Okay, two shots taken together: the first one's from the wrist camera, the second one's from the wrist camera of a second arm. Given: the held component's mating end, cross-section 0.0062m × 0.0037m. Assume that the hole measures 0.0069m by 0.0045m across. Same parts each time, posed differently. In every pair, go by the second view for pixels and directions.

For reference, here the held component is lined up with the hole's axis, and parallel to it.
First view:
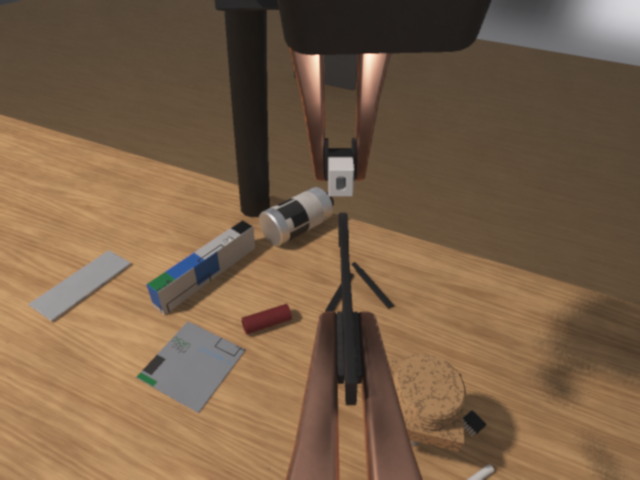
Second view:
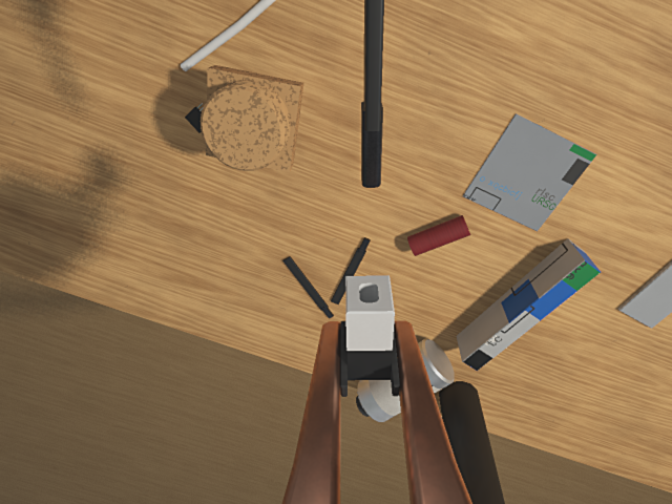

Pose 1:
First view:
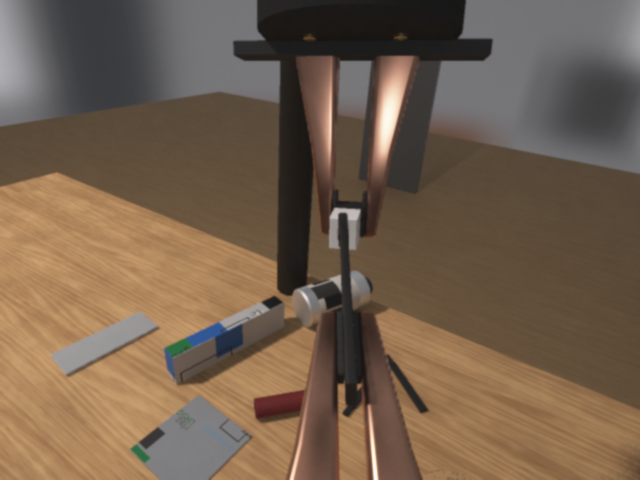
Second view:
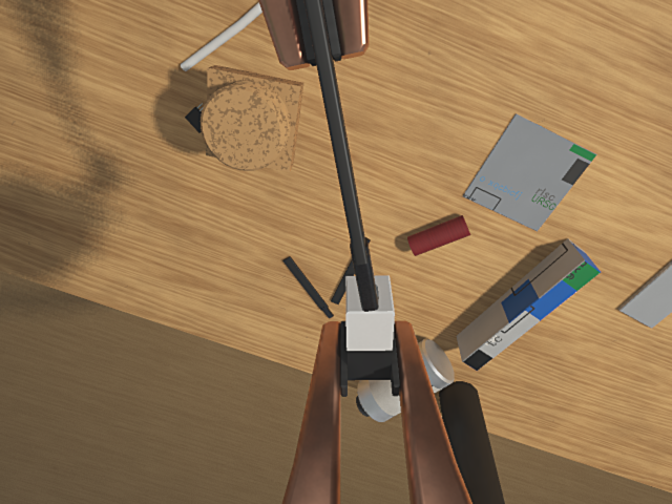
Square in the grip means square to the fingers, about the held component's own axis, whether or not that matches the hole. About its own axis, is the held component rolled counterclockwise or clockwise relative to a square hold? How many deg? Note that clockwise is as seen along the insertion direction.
0 deg
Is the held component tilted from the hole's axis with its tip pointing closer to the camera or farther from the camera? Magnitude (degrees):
Closer, 13 deg
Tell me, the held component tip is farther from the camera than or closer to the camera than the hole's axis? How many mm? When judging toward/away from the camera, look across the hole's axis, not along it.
Closer, 7.5 mm
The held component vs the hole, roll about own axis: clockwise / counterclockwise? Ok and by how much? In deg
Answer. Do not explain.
0 deg
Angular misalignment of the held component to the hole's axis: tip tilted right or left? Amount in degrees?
Right, 10 deg

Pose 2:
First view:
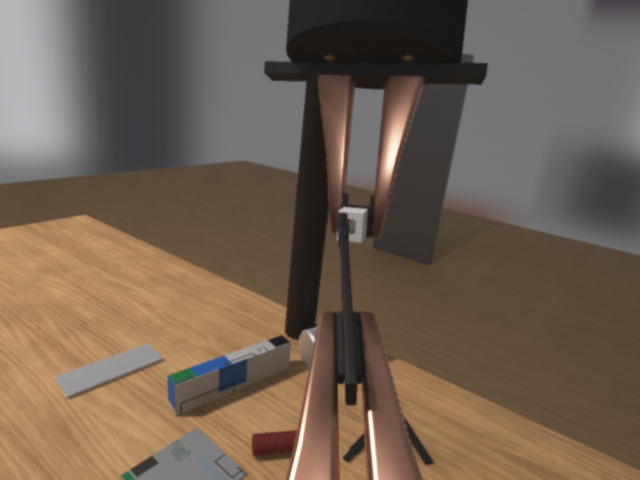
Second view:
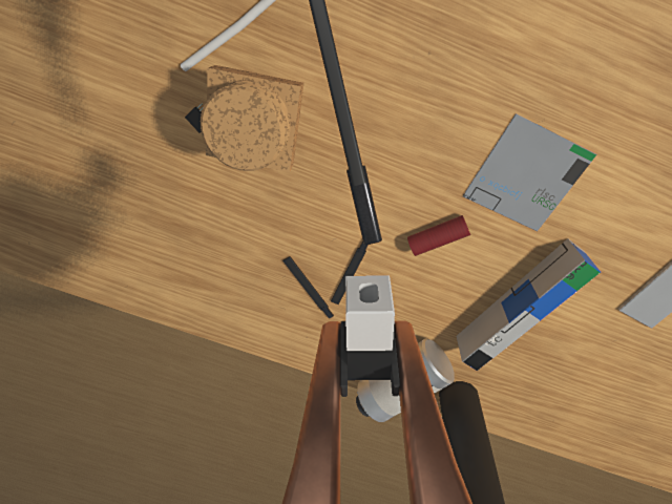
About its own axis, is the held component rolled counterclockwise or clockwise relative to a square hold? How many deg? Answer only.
0 deg
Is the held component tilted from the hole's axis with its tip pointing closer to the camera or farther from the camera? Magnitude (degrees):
Closer, 23 deg
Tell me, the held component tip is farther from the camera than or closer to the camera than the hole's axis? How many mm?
Closer, 6.3 mm
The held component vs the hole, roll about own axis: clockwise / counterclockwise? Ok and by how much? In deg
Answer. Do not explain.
Counterclockwise, 1 deg
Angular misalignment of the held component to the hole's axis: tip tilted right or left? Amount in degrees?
Right, 14 deg

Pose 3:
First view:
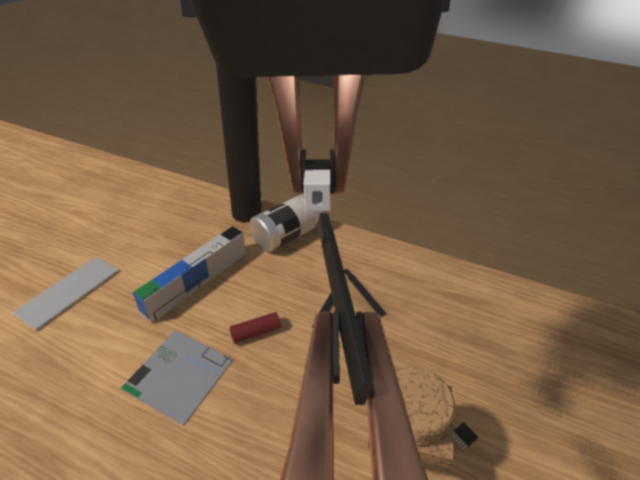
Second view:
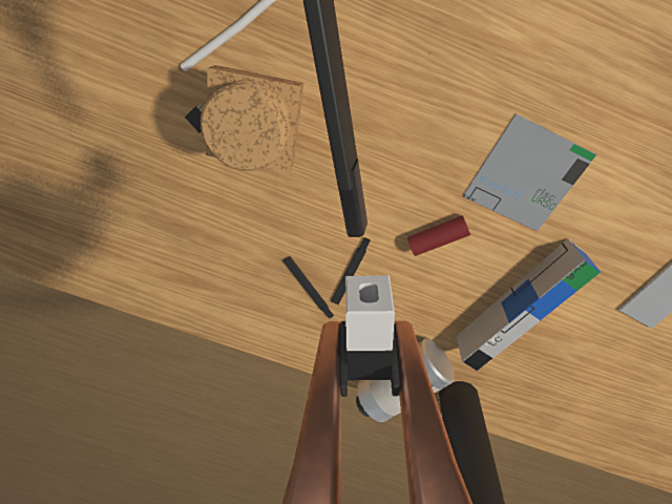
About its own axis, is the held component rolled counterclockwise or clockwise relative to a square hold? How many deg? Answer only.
Clockwise, 13 deg
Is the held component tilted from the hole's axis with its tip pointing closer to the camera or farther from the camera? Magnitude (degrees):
0 deg
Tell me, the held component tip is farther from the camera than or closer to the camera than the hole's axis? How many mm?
Closer, 1.4 mm
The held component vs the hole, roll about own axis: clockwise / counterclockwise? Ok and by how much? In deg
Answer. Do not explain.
Clockwise, 13 deg
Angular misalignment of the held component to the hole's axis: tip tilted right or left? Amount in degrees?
Right, 8 deg

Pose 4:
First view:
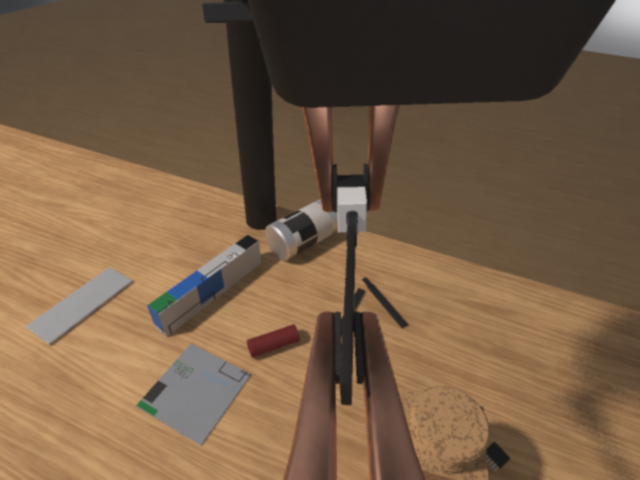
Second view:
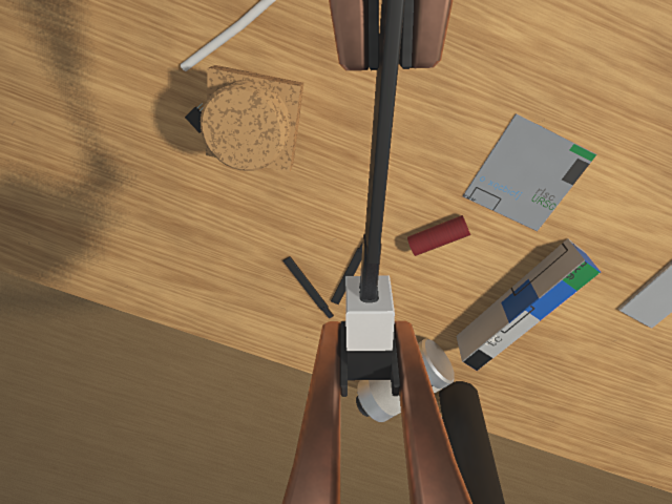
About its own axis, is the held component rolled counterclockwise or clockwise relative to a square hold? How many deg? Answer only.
Counterclockwise, 3 deg
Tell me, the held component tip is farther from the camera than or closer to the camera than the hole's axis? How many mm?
Farther, 0.1 mm
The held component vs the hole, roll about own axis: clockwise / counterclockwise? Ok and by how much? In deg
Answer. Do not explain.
Counterclockwise, 2 deg
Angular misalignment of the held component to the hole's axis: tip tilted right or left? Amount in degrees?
Left, 3 deg

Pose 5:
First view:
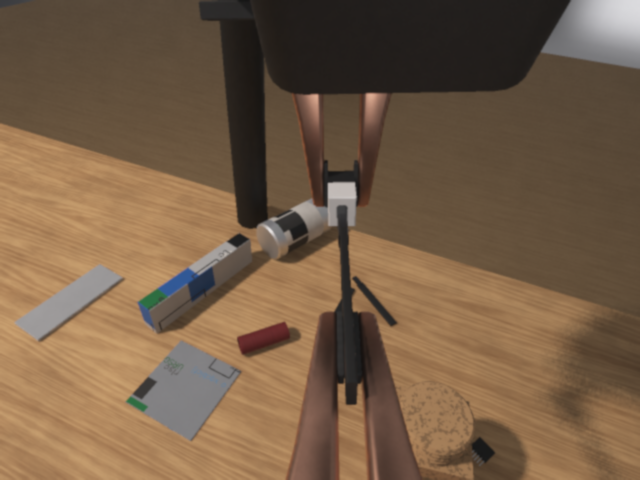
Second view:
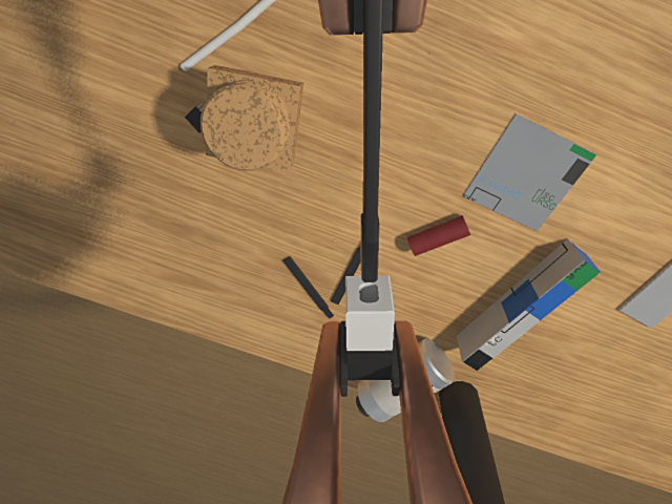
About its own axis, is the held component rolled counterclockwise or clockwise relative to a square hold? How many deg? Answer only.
0 deg
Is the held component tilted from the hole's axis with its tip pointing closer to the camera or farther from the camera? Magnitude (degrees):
0 deg
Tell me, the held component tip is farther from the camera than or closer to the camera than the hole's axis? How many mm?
Closer, 0.2 mm
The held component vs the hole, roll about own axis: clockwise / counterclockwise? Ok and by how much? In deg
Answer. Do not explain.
0 deg
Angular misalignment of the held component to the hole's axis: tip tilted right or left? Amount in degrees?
0 deg
